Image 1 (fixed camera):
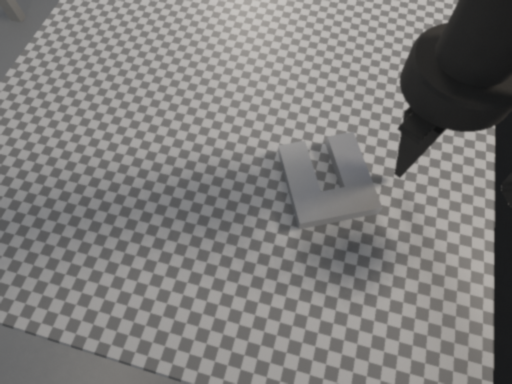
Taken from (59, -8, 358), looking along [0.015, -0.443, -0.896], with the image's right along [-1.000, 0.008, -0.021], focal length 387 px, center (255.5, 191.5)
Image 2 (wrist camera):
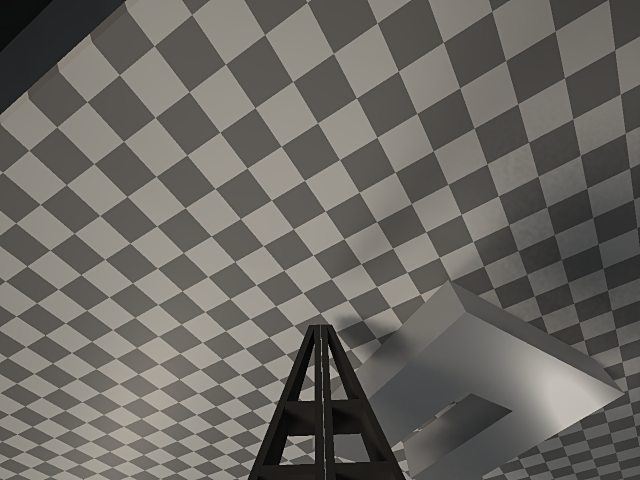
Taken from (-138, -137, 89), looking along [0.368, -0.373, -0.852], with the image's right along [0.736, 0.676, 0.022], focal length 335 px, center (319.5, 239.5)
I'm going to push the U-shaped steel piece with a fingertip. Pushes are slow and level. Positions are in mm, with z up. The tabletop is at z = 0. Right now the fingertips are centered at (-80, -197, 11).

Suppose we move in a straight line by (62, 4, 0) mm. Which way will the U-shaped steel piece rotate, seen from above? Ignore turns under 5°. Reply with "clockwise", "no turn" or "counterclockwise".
no turn

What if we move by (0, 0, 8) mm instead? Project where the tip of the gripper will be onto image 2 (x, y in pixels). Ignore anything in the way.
(321, 351)

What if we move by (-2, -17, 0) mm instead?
(283, 354)

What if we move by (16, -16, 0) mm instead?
(323, 376)

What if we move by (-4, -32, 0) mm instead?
(252, 374)
